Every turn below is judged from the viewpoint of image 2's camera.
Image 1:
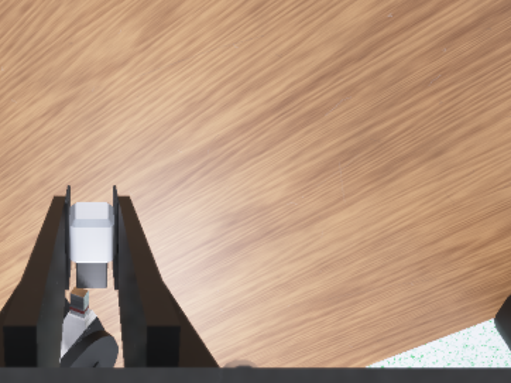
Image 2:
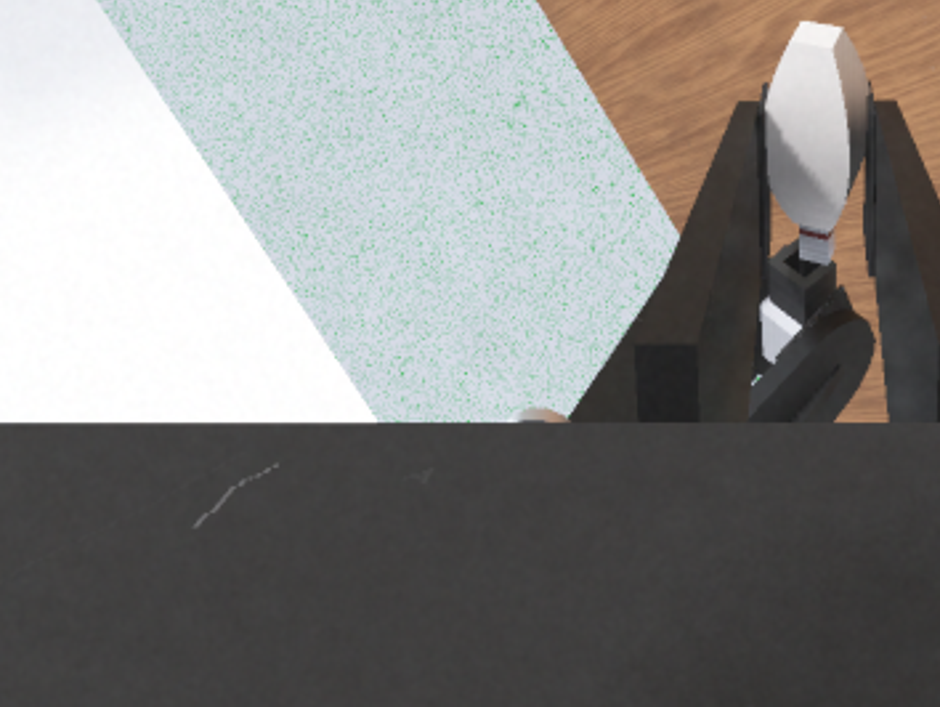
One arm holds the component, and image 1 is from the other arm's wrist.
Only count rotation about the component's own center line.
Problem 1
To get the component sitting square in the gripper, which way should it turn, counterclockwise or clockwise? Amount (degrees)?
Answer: Counterclockwise, 17.8°

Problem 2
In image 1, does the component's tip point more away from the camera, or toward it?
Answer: Toward
